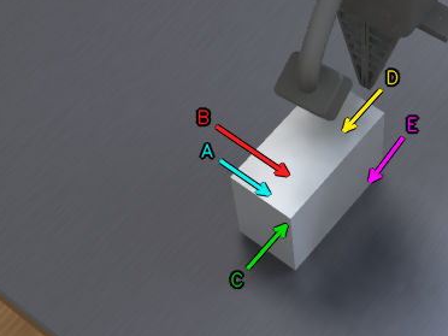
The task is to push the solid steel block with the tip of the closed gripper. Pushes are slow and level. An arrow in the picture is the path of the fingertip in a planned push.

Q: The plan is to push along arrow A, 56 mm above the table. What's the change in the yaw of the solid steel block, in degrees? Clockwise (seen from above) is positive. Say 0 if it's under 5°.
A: -23
